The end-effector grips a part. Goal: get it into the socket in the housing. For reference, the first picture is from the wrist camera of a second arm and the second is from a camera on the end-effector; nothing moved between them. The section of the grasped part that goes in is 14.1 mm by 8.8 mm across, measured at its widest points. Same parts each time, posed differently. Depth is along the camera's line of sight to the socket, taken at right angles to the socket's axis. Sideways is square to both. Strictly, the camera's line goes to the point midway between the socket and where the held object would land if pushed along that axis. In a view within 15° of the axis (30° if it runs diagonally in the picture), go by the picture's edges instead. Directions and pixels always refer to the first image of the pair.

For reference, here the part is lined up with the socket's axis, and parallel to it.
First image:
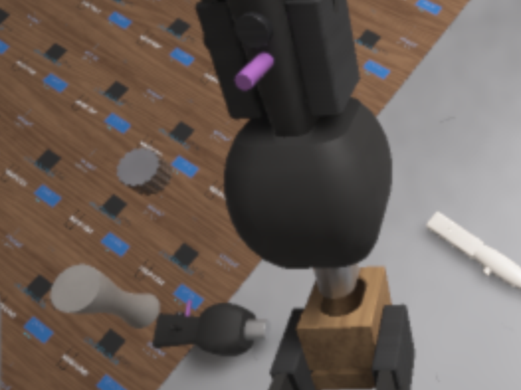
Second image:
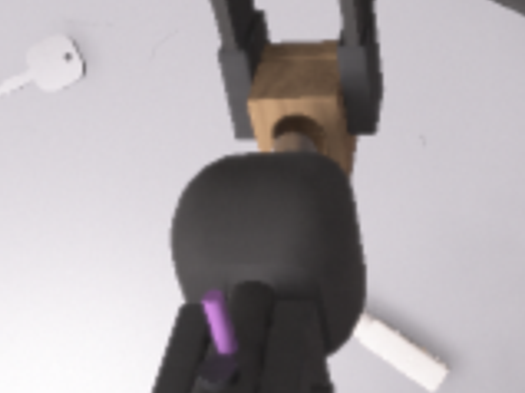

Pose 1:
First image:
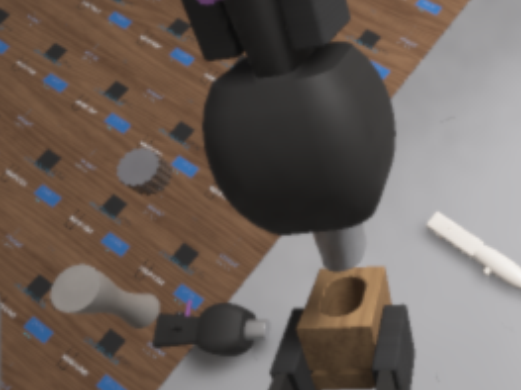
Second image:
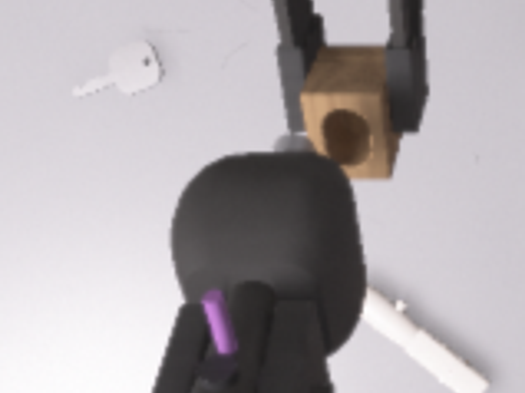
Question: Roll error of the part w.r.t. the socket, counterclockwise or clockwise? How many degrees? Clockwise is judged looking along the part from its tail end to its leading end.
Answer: 0.0°
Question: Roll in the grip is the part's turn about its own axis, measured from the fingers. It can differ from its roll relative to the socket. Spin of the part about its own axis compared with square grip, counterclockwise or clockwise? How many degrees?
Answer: 0.0°
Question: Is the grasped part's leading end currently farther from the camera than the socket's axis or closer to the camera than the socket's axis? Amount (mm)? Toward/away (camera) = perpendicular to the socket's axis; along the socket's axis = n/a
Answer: closer, 9.0 mm
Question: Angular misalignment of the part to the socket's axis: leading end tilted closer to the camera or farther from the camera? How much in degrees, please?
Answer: closer, 3.7°
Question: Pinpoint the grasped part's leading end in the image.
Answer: (346, 254)

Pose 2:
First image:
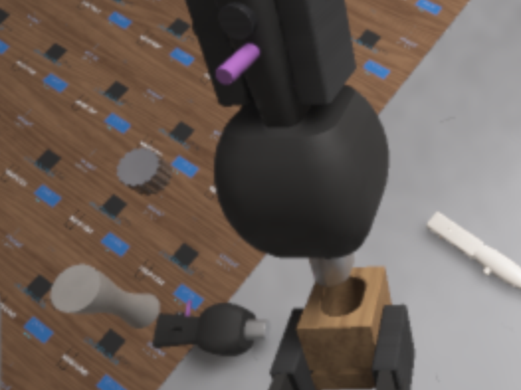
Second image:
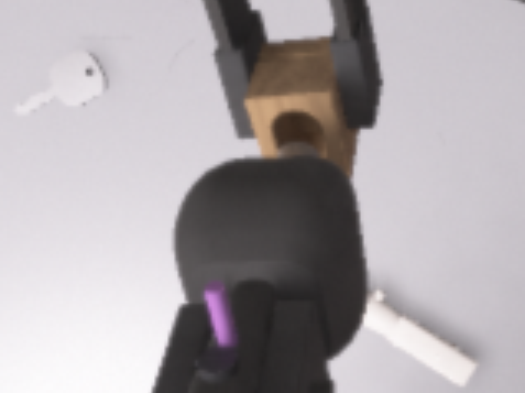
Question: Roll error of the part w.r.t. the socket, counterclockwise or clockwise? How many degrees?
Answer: clockwise, 3.4°
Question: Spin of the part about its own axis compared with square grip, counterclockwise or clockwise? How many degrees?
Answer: 0.0°
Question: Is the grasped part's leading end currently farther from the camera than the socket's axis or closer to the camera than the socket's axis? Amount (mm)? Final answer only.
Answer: farther, 1.9 mm
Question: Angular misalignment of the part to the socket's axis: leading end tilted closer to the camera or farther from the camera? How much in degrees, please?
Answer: farther, 3.0°
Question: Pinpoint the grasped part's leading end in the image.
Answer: (335, 268)
